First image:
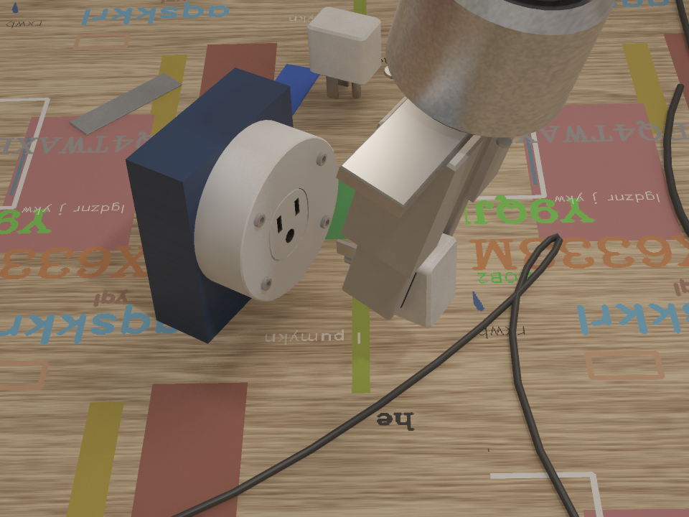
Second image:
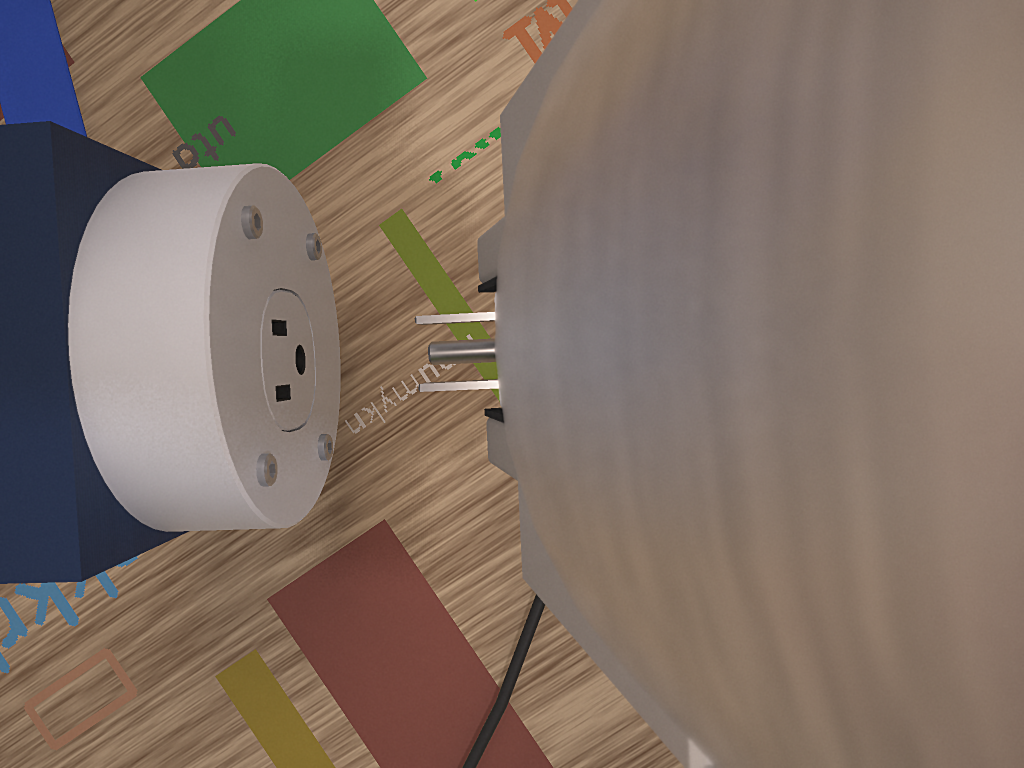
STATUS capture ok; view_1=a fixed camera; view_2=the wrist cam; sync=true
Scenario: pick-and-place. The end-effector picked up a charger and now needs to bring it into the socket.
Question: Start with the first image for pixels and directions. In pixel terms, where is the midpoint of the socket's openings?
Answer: (289, 225)
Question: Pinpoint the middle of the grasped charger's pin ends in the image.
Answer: (345, 245)
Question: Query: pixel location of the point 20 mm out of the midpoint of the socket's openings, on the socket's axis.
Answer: (330, 241)
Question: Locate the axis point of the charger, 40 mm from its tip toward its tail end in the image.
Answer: (433, 280)
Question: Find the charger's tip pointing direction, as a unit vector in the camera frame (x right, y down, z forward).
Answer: [-0.85, -0.34, 0.41]
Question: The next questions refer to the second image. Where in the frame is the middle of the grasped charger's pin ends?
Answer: (424, 353)
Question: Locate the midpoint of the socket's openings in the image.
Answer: (290, 360)
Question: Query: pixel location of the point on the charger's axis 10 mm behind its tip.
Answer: (474, 351)
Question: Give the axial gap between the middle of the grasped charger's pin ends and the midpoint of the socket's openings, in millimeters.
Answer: 28 mm
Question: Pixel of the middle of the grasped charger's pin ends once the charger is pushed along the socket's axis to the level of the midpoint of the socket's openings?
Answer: (289, 360)
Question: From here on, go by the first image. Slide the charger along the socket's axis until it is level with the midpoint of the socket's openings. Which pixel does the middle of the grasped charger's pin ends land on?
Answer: (288, 223)
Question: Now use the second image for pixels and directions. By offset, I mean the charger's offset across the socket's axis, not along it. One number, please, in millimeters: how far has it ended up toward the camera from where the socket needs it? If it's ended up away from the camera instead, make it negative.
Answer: +1 mm
